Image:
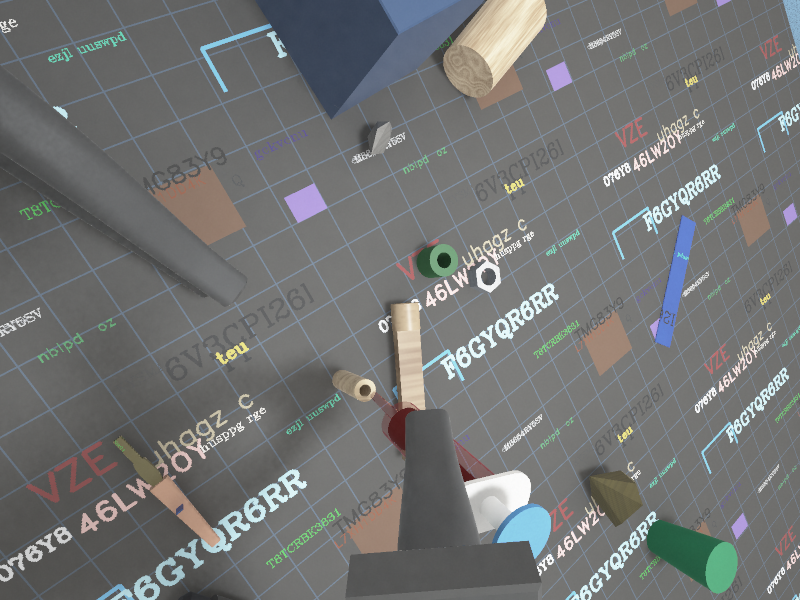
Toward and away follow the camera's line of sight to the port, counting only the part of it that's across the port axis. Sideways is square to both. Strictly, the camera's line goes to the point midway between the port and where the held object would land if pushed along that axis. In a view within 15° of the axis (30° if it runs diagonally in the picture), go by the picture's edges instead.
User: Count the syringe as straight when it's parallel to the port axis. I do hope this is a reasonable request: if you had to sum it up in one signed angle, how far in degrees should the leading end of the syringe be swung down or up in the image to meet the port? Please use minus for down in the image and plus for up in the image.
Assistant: -11°

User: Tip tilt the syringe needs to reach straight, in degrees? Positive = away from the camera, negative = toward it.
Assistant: +11°

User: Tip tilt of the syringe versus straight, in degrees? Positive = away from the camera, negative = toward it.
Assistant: -11°

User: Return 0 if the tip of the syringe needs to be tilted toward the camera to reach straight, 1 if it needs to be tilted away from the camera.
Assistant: 1
